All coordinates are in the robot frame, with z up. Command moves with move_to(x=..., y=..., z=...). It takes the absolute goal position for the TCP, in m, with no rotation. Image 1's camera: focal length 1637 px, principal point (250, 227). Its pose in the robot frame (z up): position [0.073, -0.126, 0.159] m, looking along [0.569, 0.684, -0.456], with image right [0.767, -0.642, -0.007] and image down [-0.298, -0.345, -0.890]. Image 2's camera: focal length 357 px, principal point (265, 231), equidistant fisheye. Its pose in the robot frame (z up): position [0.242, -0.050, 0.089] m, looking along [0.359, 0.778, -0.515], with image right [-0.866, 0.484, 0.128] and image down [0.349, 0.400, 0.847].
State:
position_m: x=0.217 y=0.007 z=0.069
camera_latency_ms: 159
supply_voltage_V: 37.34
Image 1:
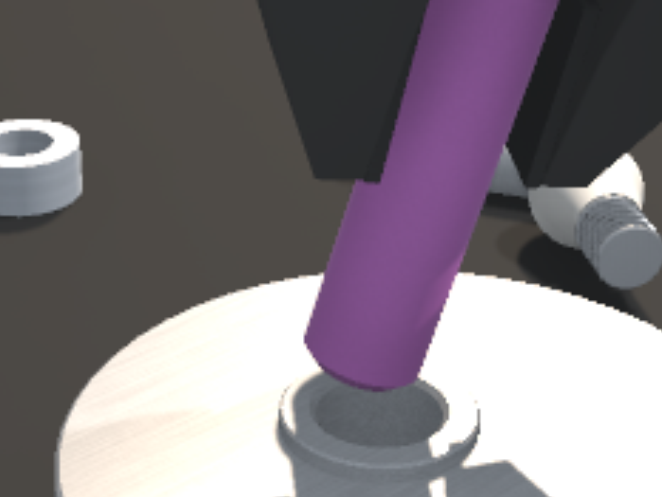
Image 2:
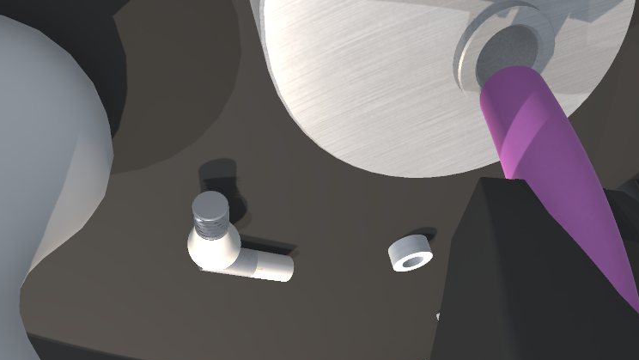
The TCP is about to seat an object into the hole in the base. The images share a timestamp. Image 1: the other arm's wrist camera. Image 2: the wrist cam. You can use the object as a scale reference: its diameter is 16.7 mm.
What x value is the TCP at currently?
0.217
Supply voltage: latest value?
37.34 V
